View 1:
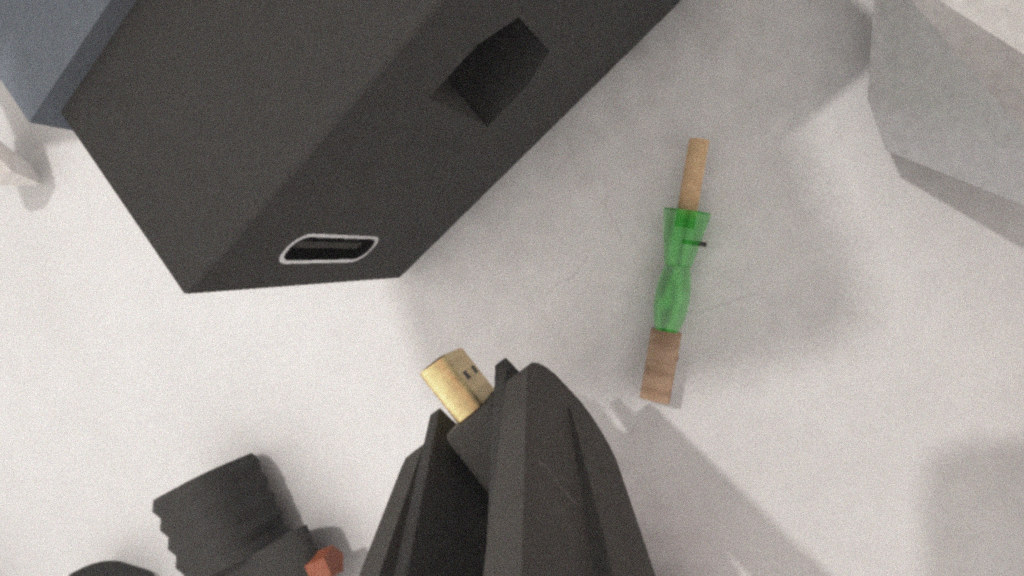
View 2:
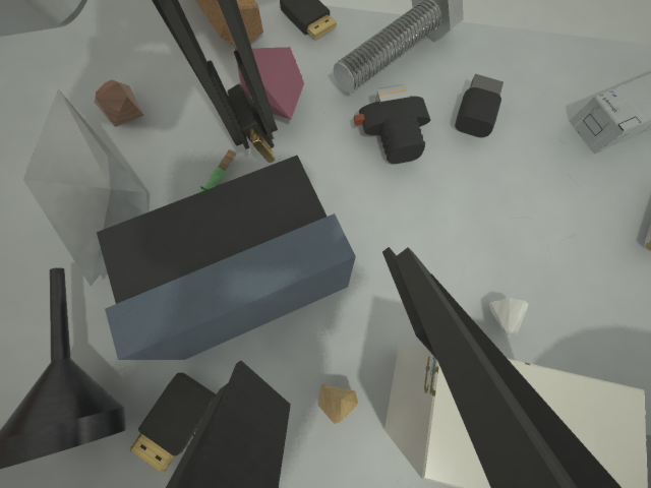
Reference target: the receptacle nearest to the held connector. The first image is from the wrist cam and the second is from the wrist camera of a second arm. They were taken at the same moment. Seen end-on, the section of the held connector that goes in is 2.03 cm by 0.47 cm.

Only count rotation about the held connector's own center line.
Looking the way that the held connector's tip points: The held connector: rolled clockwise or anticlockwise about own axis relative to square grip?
Clockwise
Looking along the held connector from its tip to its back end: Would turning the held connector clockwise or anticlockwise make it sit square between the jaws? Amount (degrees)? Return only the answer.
Clockwise, 10.7 degrees
